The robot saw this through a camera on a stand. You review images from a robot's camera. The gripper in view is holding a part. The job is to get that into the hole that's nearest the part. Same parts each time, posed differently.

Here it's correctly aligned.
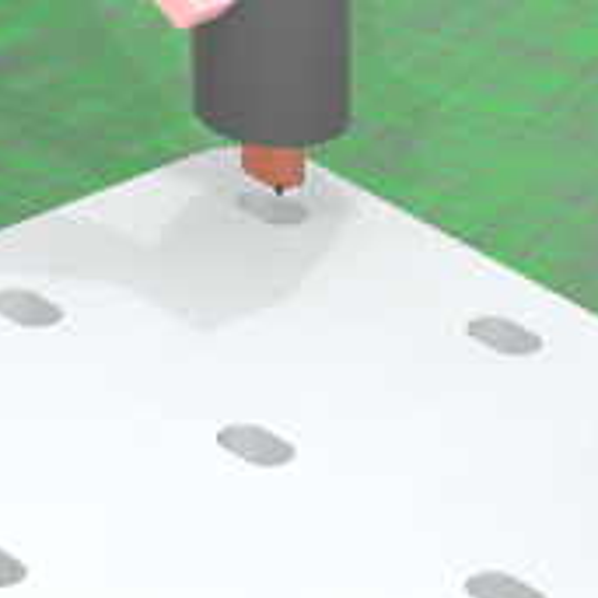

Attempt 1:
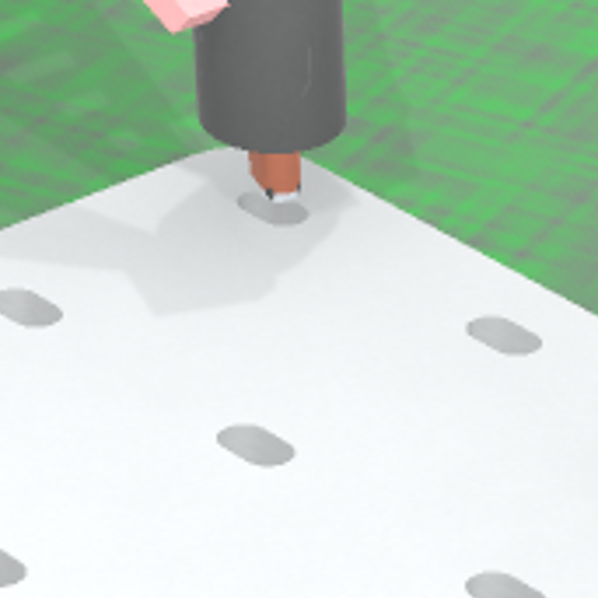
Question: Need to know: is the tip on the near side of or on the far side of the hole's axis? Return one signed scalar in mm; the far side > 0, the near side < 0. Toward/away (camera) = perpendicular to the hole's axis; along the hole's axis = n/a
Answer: 2
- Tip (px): (275, 187)

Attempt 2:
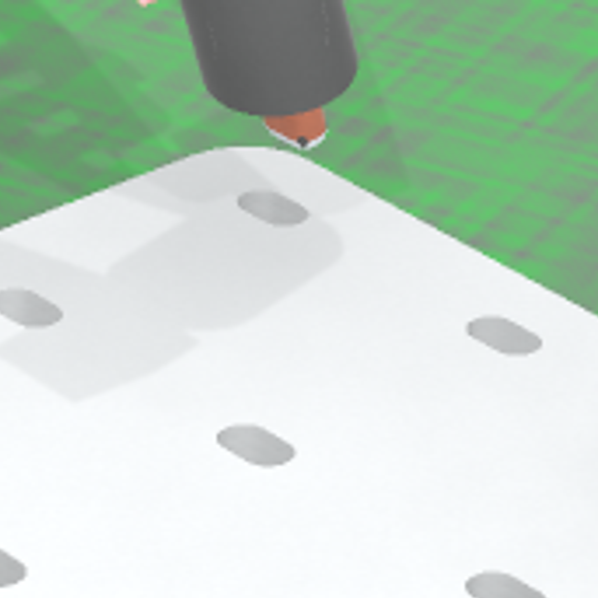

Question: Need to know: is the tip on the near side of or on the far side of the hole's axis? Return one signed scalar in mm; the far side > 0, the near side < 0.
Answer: -1
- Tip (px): (297, 131)

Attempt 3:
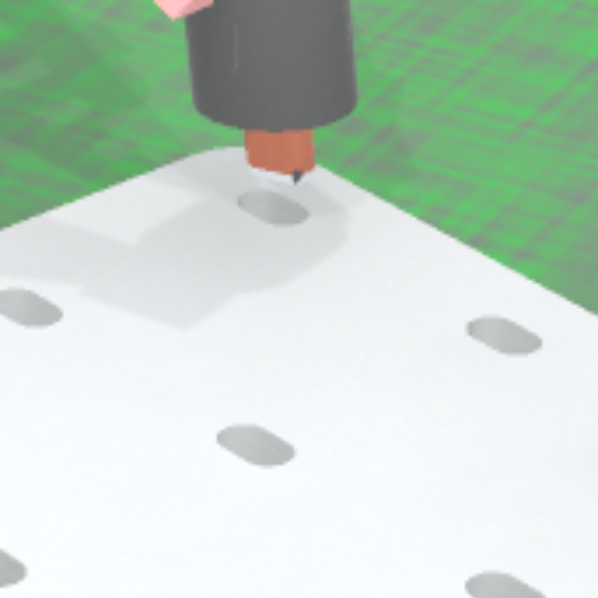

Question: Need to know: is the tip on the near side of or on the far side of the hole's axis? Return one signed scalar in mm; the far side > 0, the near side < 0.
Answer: -1
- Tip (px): (282, 172)

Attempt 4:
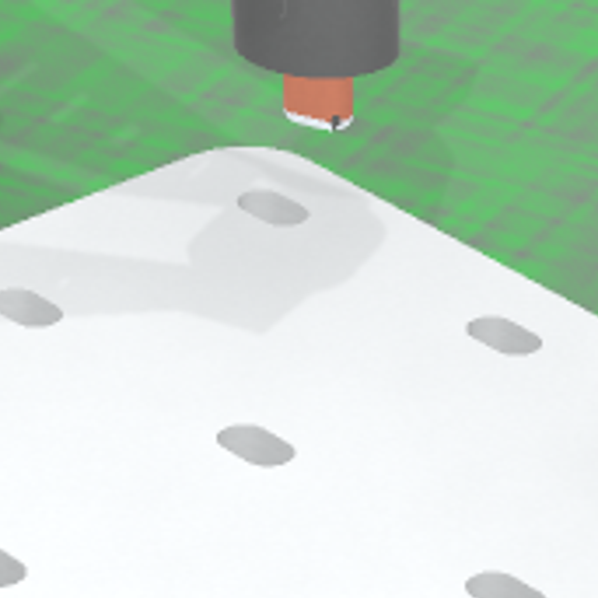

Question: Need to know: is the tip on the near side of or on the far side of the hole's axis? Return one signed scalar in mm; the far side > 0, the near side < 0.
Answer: 0
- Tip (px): (318, 118)

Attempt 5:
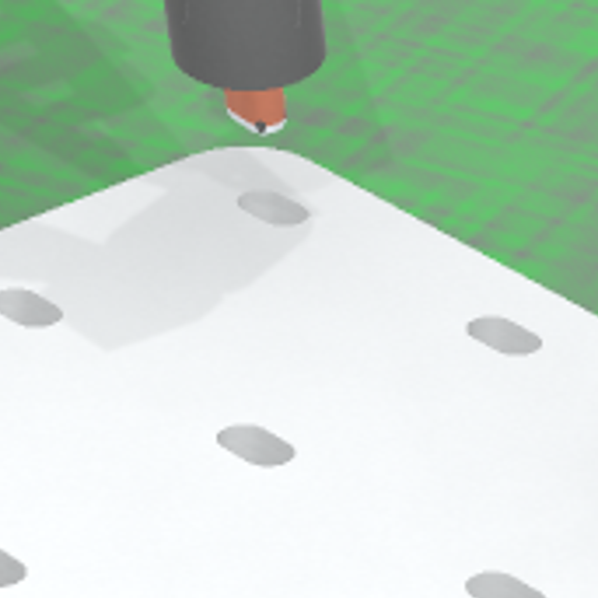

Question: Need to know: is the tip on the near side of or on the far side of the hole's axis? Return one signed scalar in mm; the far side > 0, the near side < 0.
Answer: 3
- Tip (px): (257, 118)

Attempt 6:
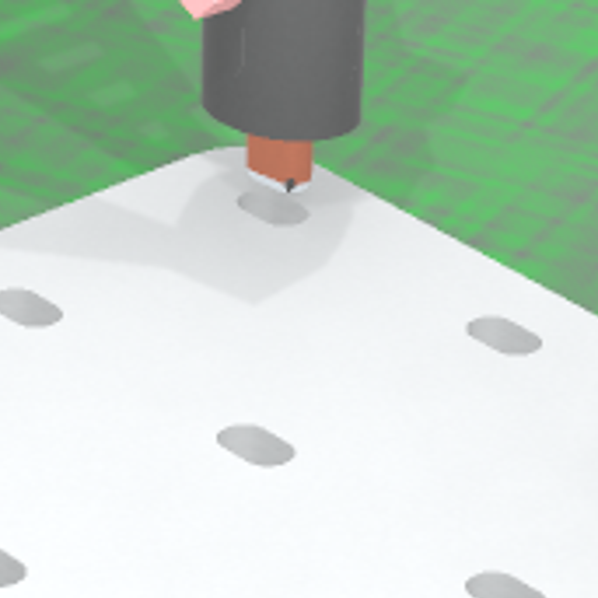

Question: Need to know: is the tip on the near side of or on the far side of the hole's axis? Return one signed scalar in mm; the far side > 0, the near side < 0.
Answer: 3
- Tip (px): (278, 179)

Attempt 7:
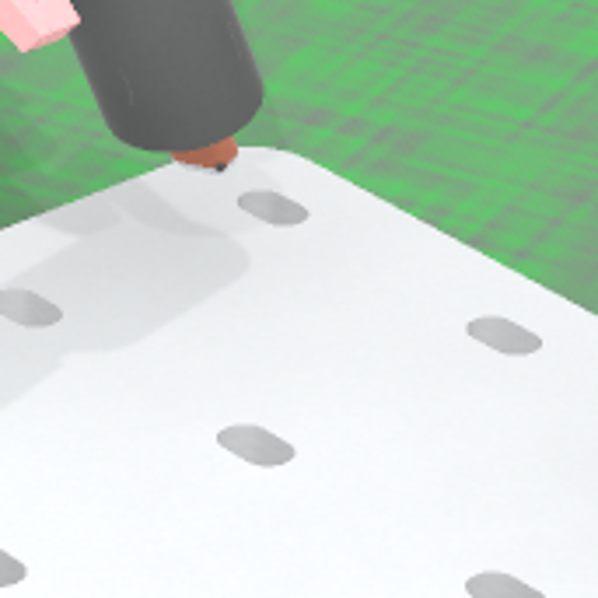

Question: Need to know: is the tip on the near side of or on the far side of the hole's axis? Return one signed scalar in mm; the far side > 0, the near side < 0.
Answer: -4
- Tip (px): (207, 158)
